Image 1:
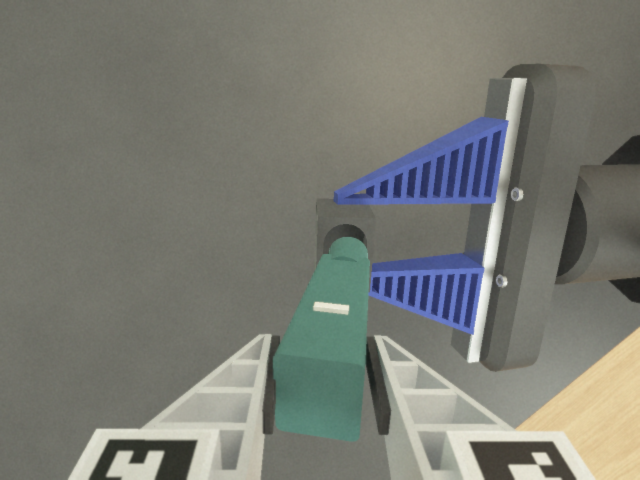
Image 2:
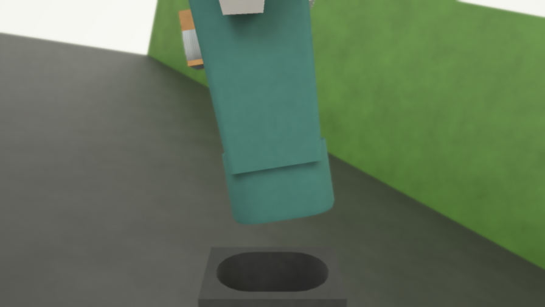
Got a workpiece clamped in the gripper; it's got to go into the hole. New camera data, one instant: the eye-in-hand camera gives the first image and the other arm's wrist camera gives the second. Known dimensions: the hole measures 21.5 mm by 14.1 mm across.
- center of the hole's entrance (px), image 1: (344, 255)
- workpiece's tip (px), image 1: (348, 263)
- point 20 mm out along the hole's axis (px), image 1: (350, 281)
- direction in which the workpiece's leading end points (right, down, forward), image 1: [0.17, -0.46, 0.87]
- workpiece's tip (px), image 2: (283, 212)
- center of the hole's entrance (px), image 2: (272, 270)
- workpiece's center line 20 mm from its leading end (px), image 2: (266, 103)
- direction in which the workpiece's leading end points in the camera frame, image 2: [0.16, 0.98, 0.11]
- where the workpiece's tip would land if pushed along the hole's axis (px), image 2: (283, 270)
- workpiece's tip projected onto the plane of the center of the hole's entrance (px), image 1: (345, 249)
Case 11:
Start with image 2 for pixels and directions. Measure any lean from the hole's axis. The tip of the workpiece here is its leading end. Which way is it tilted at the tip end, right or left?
right
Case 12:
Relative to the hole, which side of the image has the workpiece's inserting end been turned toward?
Right
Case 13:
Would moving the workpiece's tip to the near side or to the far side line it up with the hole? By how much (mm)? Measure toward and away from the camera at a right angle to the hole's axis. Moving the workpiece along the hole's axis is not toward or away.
0.0 mm
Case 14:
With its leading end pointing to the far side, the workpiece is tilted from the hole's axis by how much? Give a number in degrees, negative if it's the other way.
-11
